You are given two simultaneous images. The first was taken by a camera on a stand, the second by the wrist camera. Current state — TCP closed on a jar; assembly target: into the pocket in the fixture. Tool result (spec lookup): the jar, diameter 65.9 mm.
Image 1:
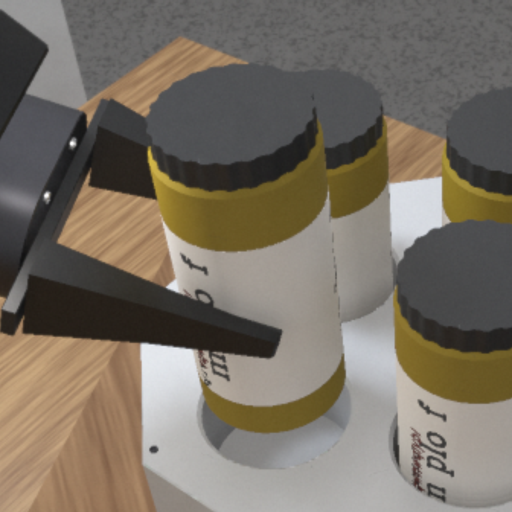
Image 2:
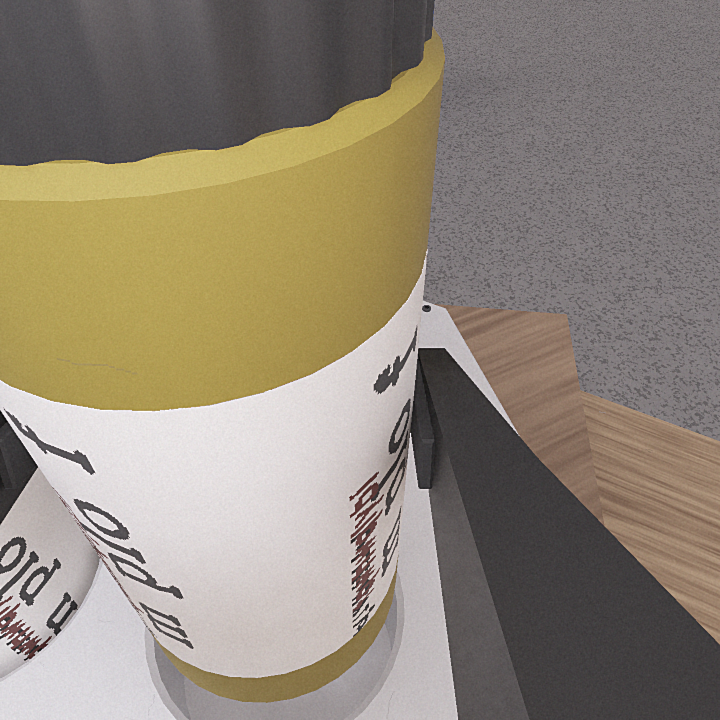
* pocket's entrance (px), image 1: (275, 405)
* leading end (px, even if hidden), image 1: (273, 380)
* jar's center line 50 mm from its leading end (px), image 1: (261, 301)
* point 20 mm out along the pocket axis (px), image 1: (271, 377)
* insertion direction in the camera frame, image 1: [0.10, 0.67, 0.73]
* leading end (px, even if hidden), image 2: (274, 570)
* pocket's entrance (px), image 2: (276, 605)
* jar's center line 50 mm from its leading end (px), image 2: (250, 464)
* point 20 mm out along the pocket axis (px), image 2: (269, 575)
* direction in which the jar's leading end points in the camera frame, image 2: [0.00, 0.70, 0.72]
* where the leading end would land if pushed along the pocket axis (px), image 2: (281, 600)
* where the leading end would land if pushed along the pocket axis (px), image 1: (278, 408)
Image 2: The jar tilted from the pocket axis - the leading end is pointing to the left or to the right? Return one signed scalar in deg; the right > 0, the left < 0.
0
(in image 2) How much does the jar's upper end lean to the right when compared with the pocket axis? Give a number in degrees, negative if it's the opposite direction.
0
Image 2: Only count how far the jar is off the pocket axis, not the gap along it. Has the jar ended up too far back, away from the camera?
Yes
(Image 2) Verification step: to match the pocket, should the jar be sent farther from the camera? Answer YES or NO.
NO
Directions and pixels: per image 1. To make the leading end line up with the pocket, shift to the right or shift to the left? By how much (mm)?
left, 1 mm
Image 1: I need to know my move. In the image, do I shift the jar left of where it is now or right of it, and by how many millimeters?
Left of it, 1 mm
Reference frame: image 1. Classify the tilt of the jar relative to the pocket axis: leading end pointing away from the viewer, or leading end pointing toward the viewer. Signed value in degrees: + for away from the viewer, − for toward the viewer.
0
